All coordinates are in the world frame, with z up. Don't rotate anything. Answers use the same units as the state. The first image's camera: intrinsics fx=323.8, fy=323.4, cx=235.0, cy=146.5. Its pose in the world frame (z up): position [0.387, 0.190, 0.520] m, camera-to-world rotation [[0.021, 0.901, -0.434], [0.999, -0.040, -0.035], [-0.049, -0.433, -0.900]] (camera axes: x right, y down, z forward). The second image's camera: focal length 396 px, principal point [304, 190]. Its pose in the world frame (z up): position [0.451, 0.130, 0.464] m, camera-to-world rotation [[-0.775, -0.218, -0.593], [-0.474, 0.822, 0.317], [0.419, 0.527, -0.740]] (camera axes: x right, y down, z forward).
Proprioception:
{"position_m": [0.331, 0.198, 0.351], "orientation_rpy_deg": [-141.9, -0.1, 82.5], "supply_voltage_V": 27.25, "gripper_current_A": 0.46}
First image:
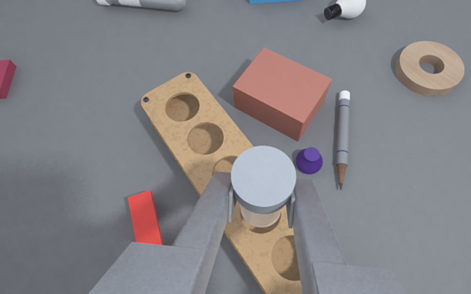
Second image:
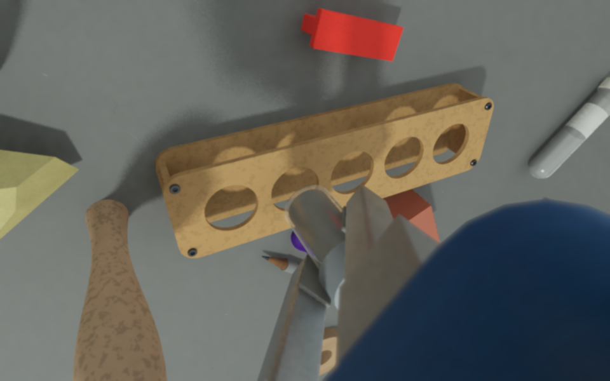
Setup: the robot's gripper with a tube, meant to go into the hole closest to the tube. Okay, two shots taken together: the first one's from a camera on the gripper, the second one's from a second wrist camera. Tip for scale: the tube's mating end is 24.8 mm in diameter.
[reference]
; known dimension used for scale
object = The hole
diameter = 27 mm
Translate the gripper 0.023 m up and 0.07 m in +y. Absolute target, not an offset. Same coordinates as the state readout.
[0.331, 0.268, 0.374]
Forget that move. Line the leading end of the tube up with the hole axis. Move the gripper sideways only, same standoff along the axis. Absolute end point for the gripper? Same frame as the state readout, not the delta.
[0.331, 0.198, 0.351]
